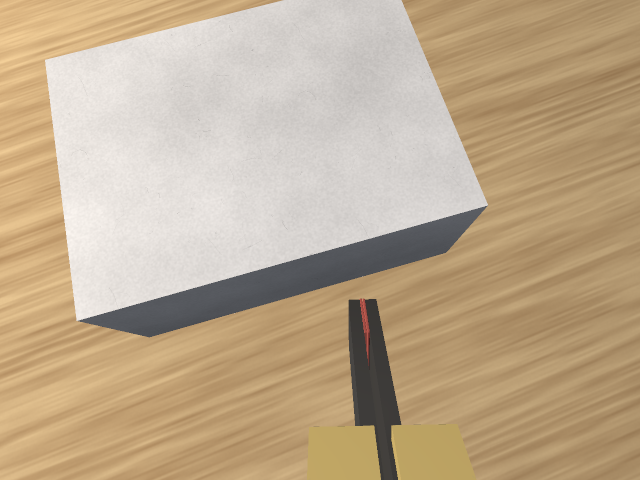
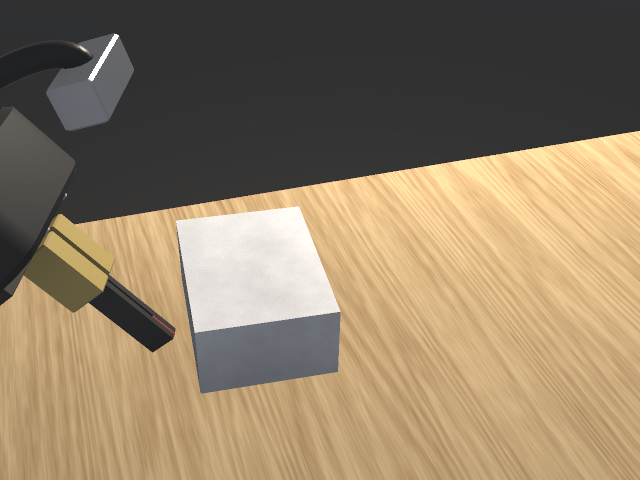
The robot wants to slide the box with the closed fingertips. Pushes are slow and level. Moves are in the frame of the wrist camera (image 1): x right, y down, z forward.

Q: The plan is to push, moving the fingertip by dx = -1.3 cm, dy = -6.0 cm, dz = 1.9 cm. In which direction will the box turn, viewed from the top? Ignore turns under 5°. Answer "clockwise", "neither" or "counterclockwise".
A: counterclockwise
